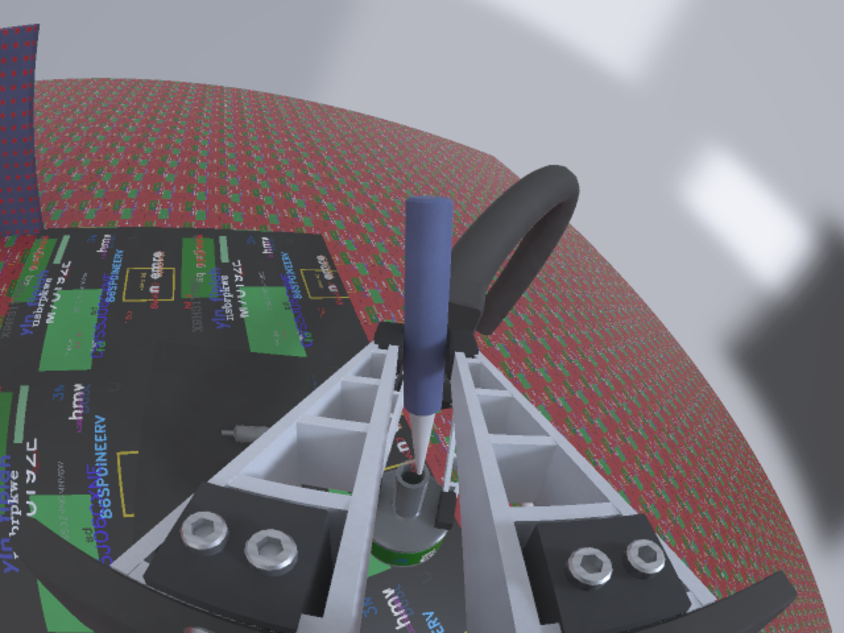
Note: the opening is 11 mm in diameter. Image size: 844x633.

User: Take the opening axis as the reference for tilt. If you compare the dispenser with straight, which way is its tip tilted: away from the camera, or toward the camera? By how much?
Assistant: Toward the camera, 13.4 degrees
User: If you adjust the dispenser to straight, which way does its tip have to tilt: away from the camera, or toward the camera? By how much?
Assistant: Away from the camera, 13.4 degrees
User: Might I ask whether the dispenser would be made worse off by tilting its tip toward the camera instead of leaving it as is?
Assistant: Yes
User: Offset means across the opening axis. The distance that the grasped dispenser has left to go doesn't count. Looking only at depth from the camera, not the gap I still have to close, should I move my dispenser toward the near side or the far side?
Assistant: Toward the far side.
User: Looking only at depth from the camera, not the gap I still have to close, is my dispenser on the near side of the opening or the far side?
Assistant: It's on the near side.
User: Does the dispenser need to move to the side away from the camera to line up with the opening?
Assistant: Yes
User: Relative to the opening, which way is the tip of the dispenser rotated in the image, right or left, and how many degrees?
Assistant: Right, 6.1 degrees
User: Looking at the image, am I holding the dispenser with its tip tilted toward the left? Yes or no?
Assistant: No
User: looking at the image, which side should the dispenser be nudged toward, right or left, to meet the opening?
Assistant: left
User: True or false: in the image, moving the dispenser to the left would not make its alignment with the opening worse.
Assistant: True
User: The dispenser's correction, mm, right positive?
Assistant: -3 mm
